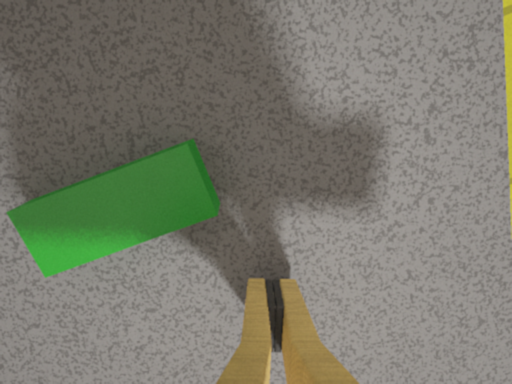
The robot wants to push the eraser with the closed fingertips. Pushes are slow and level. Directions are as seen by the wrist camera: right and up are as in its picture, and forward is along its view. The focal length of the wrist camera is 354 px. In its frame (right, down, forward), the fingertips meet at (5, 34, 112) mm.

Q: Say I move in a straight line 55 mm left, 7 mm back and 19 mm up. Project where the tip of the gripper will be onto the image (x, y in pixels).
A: (86, 241)

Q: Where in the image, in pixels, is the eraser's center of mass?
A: (120, 207)

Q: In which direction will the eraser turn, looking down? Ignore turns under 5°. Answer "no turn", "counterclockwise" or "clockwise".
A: clockwise

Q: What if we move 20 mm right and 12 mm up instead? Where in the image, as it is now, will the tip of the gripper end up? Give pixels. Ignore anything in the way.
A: (333, 260)

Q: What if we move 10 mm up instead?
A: (271, 267)
